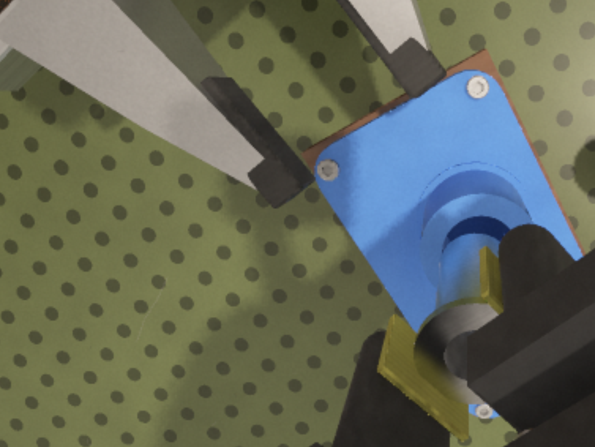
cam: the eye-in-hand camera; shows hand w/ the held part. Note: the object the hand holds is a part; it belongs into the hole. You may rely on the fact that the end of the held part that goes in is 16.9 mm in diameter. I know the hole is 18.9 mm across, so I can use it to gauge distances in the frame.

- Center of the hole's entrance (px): (480, 251)
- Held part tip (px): (475, 265)
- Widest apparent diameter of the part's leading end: 71 px
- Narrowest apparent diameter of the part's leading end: 62 px
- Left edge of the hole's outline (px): (442, 257)
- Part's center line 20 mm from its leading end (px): (476, 314)
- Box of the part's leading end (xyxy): [440, 233, 510, 295]
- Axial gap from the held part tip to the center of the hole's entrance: 7 mm
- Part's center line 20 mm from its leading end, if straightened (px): (481, 306)
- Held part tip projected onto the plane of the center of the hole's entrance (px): (473, 254)
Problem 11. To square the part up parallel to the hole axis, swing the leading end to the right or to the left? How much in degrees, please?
Left, 3°
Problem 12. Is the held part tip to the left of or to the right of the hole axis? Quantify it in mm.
Left, 2 mm
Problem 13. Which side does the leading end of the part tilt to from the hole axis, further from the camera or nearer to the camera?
Nearer
